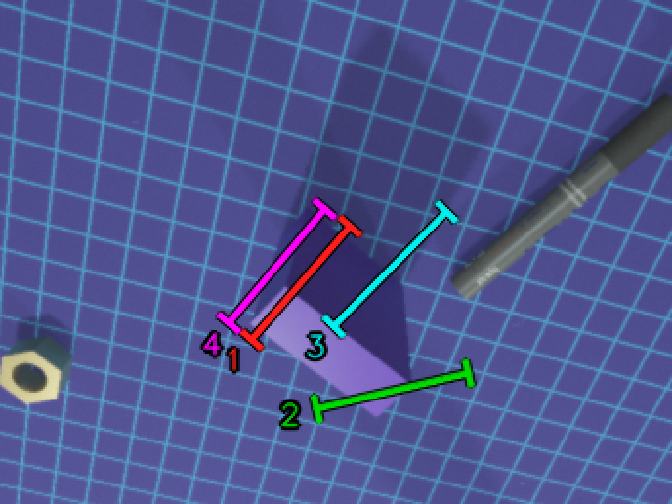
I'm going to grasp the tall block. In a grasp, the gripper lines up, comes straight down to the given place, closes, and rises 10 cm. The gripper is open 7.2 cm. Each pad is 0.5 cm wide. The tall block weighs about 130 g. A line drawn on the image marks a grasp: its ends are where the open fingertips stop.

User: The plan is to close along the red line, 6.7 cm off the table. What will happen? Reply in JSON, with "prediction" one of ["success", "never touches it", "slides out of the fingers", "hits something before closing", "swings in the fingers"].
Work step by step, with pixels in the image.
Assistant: Open fingertips: (251, 339) and (350, 226)
Way in: clear.
The fingers overlap it by 2.5 cm from their tips.
Width at the pads: 2.2 cm
Once gripped, the pads press on it head-on.
Weight: about 130 g
Center of mass: (338, 301), 2.5 cm horizontally from the middle of where it's gripped
The pads can hold that.
Answer: {"prediction": "success"}
